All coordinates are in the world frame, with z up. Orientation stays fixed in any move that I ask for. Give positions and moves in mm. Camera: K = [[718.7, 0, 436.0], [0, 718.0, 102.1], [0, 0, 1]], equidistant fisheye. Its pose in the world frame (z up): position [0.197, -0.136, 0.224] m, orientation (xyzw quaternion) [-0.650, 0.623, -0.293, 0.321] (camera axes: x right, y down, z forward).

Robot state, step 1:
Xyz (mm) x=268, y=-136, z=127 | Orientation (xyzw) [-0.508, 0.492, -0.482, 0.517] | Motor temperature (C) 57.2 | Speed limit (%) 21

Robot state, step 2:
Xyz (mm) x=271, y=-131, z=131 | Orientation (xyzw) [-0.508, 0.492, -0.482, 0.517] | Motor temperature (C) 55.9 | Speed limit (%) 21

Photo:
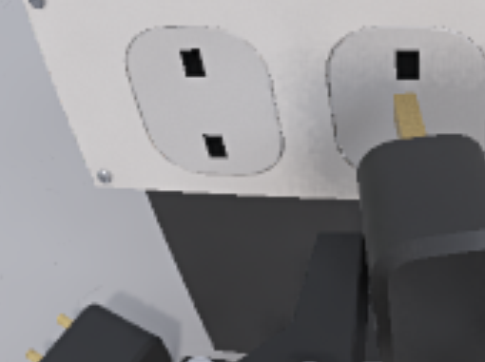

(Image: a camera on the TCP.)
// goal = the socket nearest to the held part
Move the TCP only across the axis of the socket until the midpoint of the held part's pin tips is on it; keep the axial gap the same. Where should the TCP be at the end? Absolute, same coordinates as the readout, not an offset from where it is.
x=271, y=-131, z=134
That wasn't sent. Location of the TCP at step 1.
x=268, y=-136, z=127
